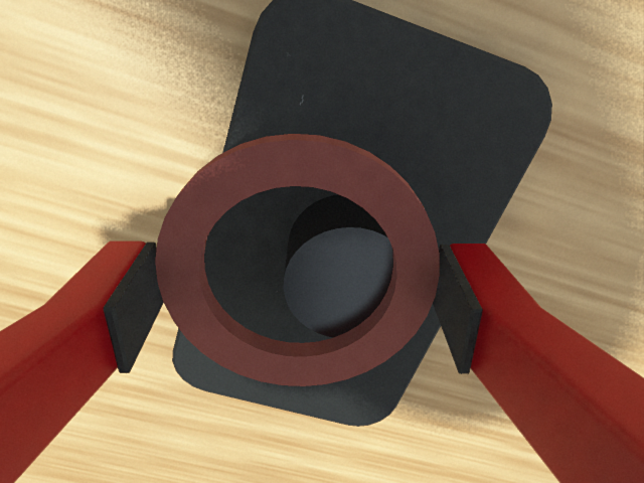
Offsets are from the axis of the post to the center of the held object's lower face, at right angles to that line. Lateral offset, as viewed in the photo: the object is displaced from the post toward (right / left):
Left
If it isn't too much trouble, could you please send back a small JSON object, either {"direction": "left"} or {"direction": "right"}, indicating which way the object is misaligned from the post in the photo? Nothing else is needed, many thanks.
{"direction": "left"}
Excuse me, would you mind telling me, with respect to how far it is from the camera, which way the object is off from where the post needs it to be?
Too near the camera
